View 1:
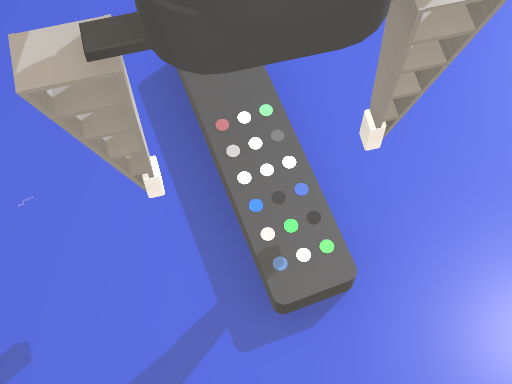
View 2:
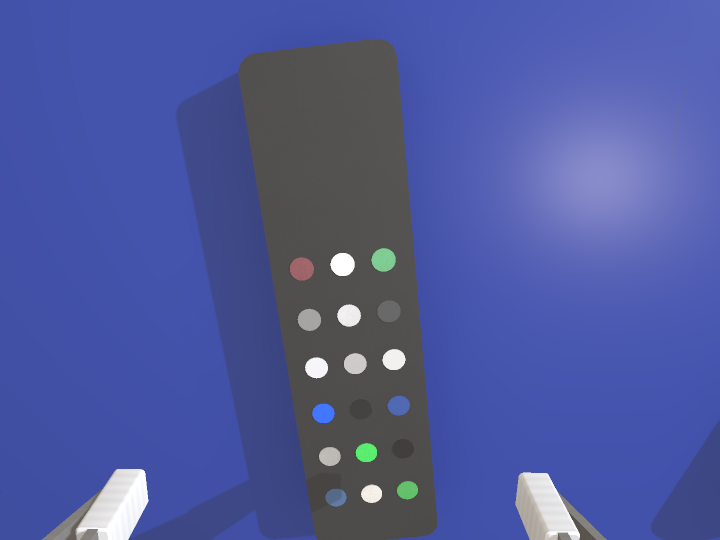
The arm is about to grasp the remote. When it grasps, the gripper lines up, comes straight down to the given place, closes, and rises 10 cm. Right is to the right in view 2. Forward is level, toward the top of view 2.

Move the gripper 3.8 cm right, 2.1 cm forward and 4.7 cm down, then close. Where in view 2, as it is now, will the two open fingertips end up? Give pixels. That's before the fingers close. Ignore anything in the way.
(313, 331) and (596, 334)

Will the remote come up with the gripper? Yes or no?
No
